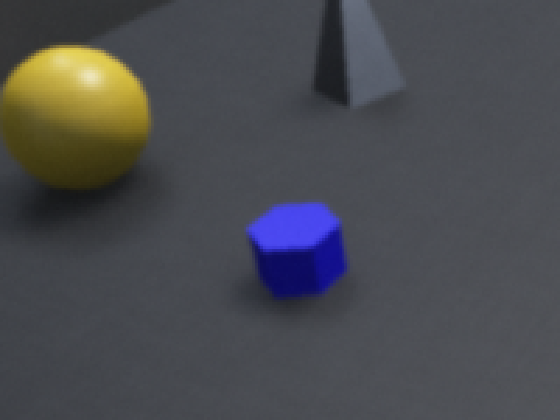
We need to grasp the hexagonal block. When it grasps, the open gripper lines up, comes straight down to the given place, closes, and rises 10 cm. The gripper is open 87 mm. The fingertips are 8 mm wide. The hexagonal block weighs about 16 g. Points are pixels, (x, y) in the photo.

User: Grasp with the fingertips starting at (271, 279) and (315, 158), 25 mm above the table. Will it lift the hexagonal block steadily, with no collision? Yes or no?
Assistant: No
